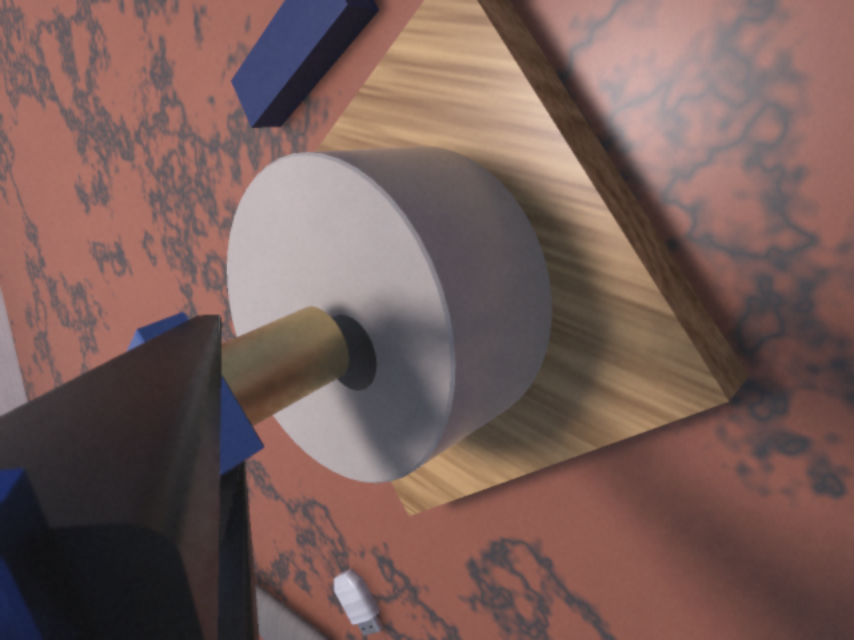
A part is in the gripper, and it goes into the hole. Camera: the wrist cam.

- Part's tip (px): (322, 342)
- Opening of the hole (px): (348, 353)
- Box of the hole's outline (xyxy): [322, 314, 376, 390]
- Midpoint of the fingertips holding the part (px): (223, 389)
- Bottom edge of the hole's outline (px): (362, 390)
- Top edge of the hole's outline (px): (334, 316)
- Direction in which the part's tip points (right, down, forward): [0.65, -0.36, 0.67]
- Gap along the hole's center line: 6 mm
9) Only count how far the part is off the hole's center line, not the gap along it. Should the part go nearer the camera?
Yes
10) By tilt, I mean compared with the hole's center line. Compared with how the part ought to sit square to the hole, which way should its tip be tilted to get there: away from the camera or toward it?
Away from the camera
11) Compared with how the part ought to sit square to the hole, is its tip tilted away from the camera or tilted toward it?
Toward it
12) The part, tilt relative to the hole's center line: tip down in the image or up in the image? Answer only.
Up
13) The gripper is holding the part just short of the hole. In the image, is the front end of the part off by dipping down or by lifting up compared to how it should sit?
up
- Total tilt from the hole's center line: 7 deg
